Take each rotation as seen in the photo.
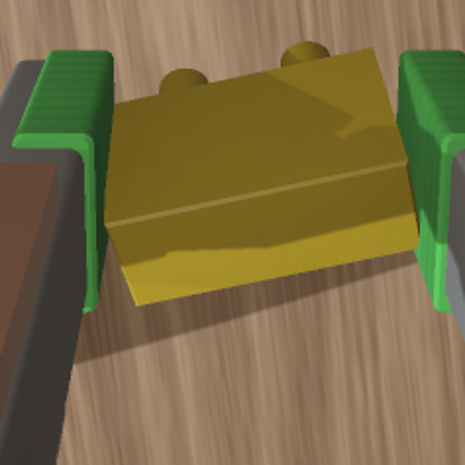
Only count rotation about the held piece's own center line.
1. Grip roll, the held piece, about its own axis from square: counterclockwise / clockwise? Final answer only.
counterclockwise

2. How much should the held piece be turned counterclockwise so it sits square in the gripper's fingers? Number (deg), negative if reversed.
-13
